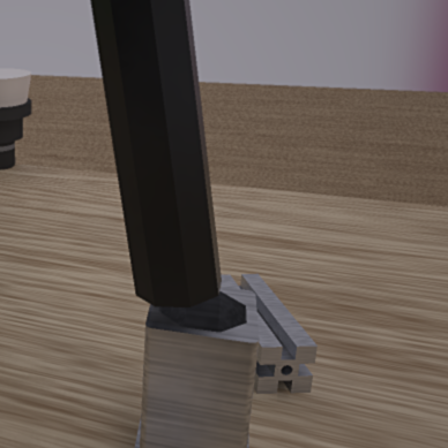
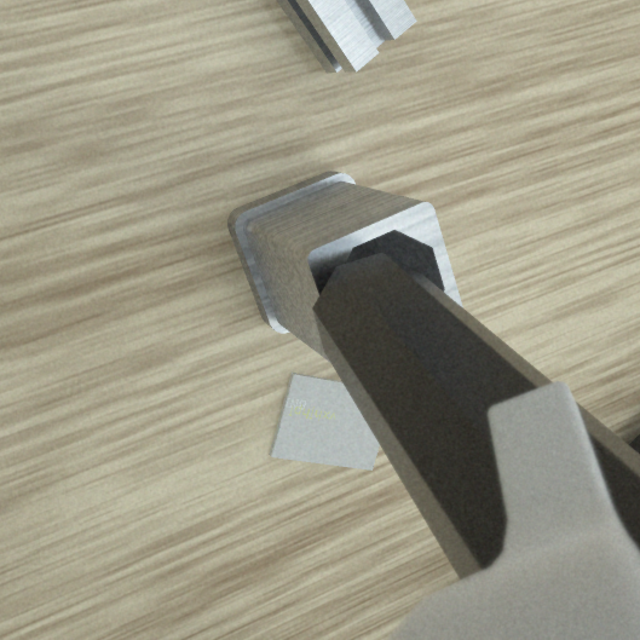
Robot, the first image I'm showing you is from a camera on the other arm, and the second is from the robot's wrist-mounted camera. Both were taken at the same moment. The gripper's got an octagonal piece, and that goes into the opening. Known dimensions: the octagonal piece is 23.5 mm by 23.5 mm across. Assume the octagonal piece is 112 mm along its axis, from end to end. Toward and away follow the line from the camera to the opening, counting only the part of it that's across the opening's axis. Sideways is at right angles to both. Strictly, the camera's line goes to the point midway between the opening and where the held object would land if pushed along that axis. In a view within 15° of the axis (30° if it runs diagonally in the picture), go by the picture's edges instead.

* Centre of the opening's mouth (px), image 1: (202, 308)
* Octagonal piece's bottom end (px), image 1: (178, 287)
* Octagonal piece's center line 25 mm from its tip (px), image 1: (167, 207)
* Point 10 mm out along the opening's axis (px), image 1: (205, 277)
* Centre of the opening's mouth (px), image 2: (390, 290)
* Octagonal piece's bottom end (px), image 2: (373, 312)
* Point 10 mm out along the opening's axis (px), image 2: (411, 300)
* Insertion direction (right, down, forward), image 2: [-0.40, -0.20, 0.89]
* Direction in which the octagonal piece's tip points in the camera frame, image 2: [-0.24, -0.27, 0.93]
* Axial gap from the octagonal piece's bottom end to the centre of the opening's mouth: 6.0 mm
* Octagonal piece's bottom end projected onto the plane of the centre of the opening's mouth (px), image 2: (361, 306)
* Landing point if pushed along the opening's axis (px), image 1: (177, 305)
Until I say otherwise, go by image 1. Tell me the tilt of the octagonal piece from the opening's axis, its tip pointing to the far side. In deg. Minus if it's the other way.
0
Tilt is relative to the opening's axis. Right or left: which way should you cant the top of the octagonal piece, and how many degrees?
Right, 10 degrees
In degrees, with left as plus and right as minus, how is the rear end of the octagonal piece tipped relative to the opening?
+10°
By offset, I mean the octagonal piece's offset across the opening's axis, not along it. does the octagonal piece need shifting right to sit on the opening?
yes
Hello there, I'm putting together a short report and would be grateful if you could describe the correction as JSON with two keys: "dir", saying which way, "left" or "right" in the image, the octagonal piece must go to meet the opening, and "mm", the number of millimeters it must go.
{"dir": "right", "mm": 7.2}
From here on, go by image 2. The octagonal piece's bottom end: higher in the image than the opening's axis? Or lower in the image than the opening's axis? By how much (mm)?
5.7 mm lower
